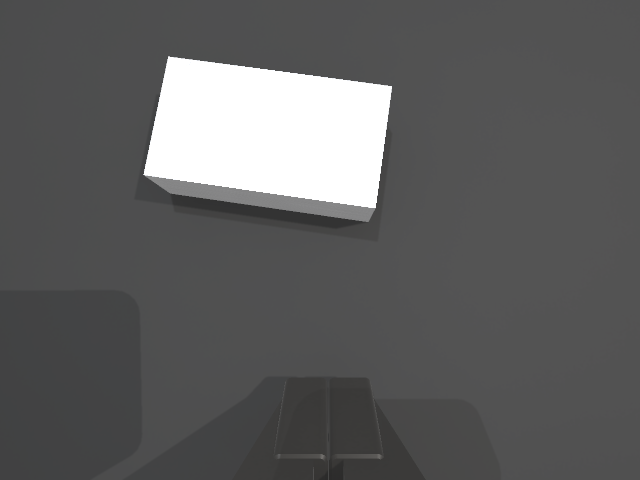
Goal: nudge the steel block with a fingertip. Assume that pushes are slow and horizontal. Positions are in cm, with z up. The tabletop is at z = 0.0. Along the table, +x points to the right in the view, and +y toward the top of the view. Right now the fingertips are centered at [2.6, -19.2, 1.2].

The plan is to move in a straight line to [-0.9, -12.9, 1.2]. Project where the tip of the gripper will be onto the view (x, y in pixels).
[185, 135]

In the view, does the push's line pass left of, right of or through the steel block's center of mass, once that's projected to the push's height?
Left of it

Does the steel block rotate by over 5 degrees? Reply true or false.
true

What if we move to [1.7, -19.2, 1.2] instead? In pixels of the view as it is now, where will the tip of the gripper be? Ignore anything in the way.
[289, 397]

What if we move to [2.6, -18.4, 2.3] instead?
[327, 368]
